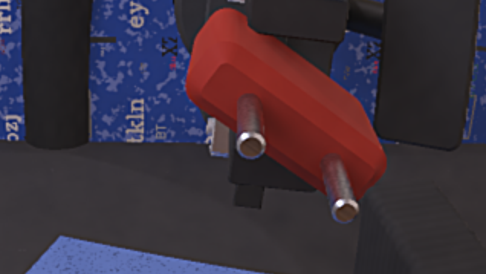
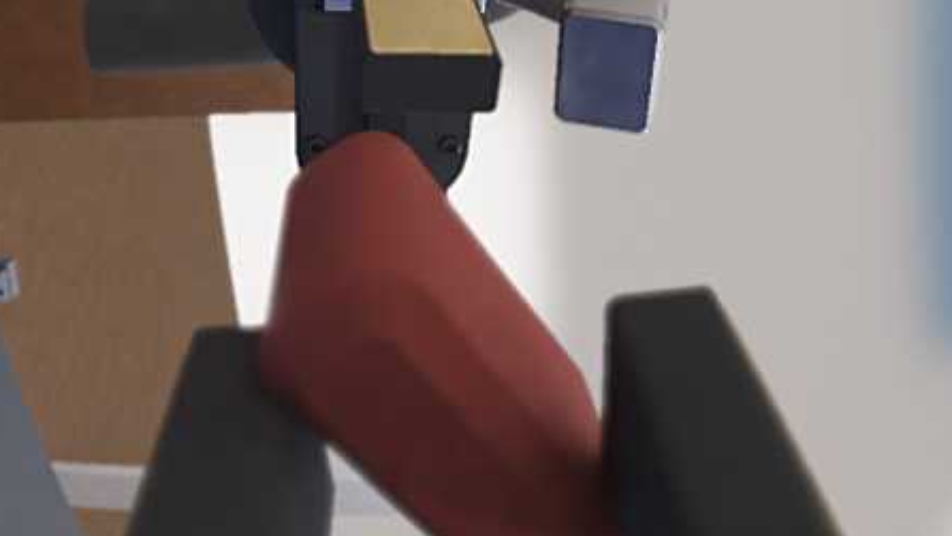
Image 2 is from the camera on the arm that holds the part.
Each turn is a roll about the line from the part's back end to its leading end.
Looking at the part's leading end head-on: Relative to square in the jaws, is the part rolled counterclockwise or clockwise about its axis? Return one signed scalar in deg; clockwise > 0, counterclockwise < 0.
30
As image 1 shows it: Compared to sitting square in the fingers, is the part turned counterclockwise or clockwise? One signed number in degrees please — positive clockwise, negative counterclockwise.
30
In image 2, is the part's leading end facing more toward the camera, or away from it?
Away
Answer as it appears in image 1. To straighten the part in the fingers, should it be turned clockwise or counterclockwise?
Counterclockwise
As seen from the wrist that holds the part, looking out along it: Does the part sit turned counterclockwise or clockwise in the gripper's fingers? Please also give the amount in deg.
Counterclockwise, 30 degrees
